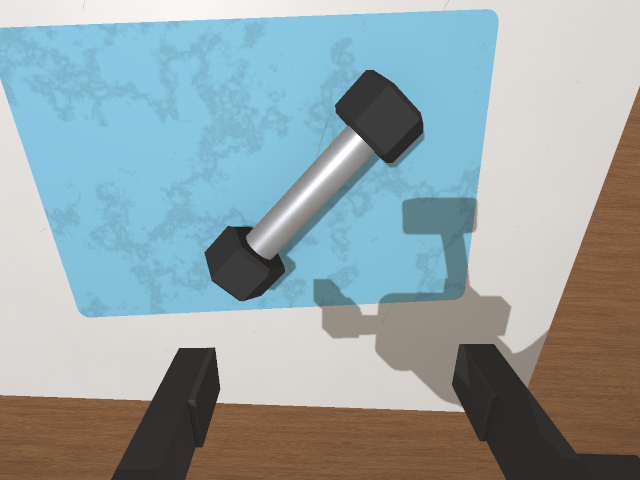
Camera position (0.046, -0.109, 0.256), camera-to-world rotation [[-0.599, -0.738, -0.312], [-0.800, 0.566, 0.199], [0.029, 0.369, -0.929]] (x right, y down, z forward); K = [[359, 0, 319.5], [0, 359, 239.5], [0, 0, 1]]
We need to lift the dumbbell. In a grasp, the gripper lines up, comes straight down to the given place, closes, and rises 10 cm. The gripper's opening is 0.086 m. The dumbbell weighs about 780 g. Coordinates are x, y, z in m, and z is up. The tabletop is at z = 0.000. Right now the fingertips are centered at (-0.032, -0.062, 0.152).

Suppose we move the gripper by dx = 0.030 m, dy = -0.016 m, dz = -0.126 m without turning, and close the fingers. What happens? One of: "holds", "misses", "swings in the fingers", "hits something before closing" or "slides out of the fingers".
slides out of the fingers

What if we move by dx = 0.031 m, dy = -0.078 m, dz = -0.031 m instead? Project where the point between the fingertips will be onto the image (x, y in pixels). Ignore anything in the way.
(454, 153)

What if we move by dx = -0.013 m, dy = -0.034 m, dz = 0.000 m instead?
(436, 342)

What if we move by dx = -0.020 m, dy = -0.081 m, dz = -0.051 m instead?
(495, 231)

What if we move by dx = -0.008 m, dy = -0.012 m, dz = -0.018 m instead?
(369, 331)

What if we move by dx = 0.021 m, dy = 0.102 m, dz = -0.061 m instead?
(159, 356)

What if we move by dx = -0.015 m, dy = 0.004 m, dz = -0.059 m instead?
(339, 311)

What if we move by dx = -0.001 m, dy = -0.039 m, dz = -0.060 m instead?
(393, 244)

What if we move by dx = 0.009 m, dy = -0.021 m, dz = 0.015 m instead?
(380, 347)
